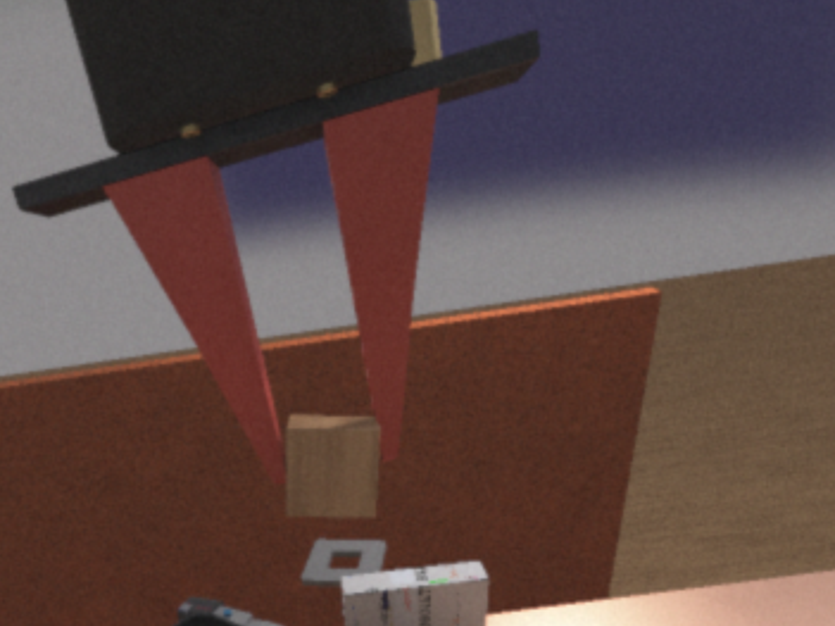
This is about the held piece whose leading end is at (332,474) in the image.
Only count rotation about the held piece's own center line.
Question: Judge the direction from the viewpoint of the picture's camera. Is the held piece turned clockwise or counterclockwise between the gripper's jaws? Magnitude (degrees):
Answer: clockwise, 13°
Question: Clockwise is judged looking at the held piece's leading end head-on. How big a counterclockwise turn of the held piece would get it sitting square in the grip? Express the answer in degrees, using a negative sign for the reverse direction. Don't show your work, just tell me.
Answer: +13
